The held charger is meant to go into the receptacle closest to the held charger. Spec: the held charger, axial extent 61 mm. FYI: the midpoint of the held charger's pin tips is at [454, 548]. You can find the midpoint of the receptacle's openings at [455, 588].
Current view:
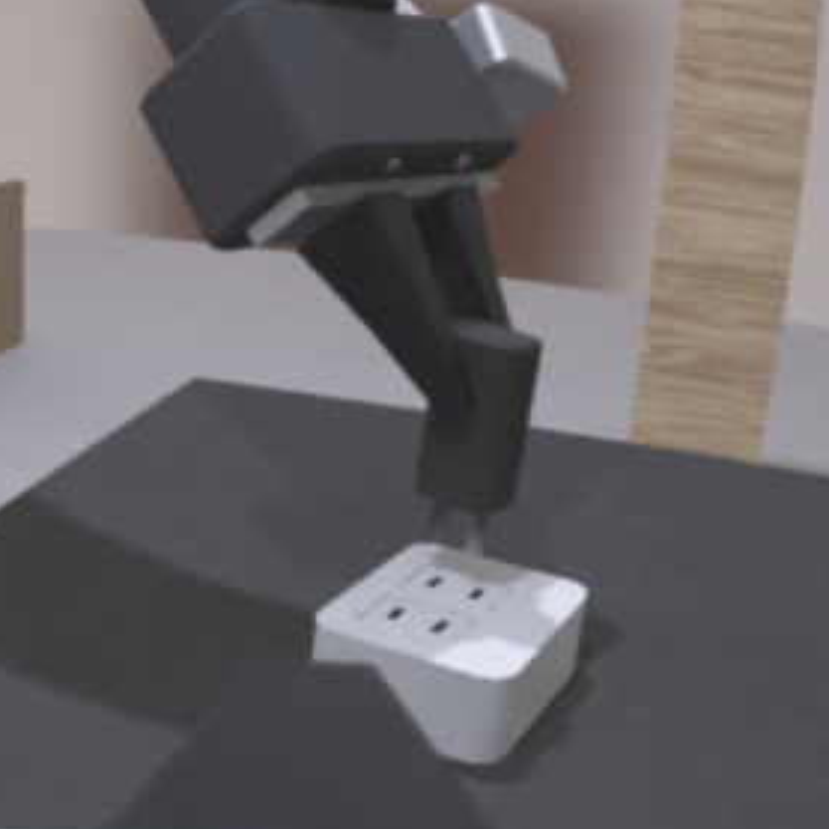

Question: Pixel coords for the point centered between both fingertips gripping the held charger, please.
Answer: [487, 403]
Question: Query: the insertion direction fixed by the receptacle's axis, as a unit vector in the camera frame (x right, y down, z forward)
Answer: [-0.06, 0.93, 0.37]
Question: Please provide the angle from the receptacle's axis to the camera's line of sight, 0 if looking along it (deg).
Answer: 66
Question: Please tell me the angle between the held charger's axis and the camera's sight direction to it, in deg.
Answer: 68
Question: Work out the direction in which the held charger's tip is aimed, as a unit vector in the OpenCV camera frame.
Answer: [-0.11, 0.92, 0.37]
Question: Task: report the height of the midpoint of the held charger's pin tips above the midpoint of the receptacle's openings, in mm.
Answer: 9.8
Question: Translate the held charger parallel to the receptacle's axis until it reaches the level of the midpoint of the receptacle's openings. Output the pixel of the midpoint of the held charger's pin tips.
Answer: [450, 580]
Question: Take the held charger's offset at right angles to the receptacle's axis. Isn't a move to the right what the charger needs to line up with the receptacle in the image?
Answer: Yes
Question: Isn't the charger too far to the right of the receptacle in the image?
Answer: No
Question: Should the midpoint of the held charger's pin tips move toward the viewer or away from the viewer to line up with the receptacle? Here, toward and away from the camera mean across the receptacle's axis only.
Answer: toward
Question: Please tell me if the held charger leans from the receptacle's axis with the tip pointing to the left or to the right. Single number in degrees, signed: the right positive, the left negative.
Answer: -3
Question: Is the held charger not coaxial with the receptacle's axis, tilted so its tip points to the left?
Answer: yes
